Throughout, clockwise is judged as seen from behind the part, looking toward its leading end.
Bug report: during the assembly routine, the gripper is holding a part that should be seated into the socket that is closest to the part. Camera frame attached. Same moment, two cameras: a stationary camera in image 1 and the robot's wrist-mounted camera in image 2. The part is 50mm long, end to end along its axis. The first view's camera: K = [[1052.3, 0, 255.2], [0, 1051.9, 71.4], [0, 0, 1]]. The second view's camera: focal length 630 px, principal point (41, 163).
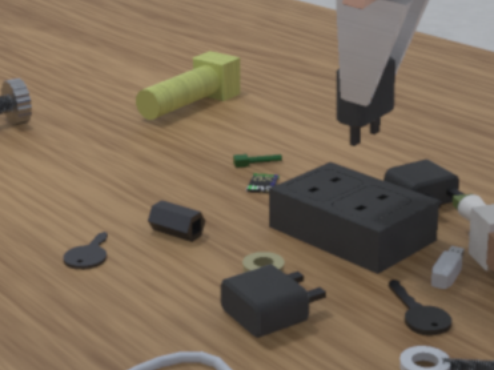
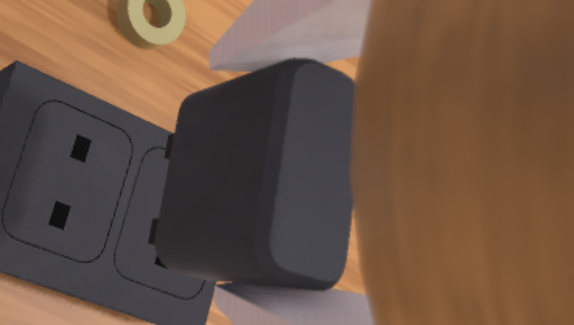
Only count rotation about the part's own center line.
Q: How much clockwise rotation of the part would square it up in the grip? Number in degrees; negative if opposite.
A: -16.5
